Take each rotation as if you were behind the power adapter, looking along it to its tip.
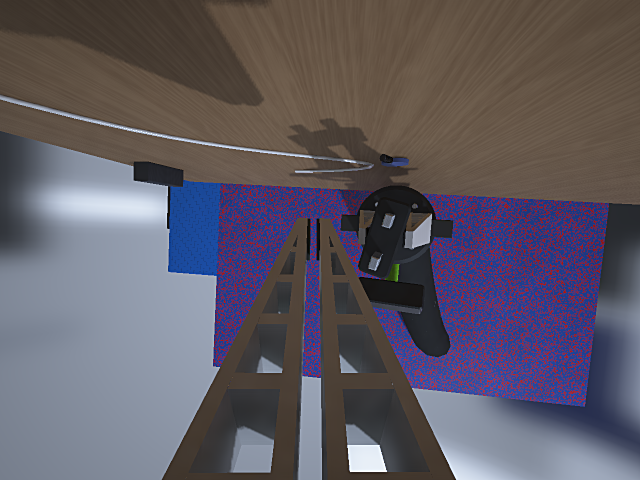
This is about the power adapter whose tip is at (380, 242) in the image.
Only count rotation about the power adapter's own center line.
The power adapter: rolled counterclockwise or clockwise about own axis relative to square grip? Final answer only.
Counterclockwise
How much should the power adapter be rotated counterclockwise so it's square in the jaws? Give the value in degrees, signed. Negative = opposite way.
-13.9
